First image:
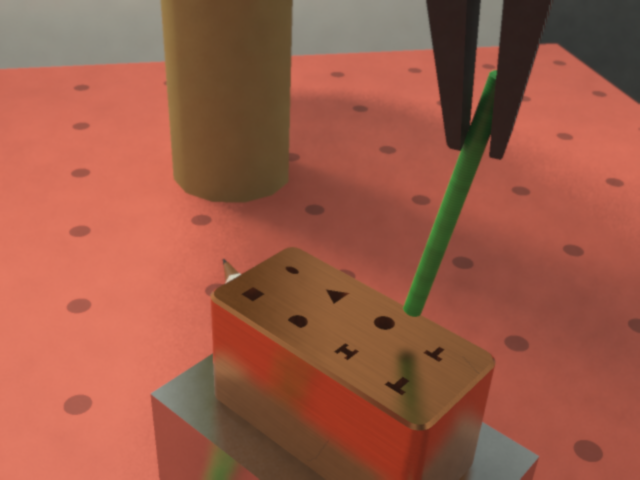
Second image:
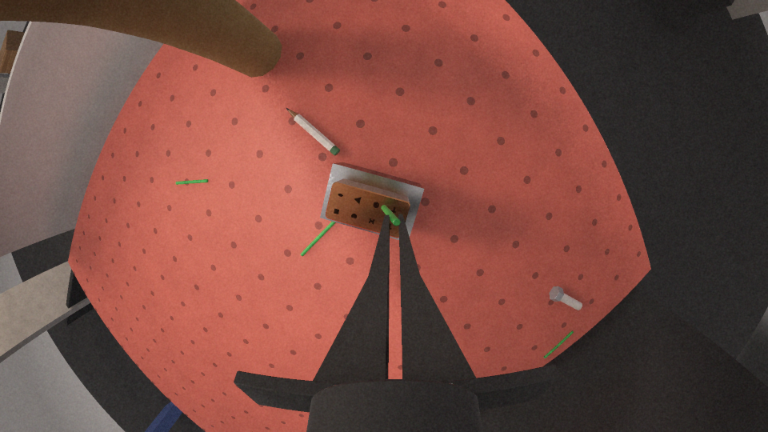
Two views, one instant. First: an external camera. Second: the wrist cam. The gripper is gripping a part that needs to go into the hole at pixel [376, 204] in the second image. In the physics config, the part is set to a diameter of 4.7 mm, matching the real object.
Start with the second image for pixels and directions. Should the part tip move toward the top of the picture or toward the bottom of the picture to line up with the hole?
up
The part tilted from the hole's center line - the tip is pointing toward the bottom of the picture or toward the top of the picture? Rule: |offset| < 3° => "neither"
neither
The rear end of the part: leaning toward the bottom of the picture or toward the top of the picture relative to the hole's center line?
up
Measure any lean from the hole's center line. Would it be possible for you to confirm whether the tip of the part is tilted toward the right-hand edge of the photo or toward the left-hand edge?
It is tilted toward the left-hand edge.
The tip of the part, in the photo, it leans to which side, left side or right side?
left
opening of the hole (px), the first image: (384, 322)
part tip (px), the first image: (411, 311)
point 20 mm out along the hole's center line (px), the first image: (391, 258)
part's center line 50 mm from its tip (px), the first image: (478, 135)
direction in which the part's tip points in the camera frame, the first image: [-0.21, 0.79, 0.57]
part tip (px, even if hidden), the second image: (383, 207)
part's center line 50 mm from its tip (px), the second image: (393, 218)
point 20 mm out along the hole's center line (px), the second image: (374, 209)
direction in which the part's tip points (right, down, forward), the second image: [-0.13, -0.18, 0.97]
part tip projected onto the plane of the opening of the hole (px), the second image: (384, 206)
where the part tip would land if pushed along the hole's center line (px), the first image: (408, 333)
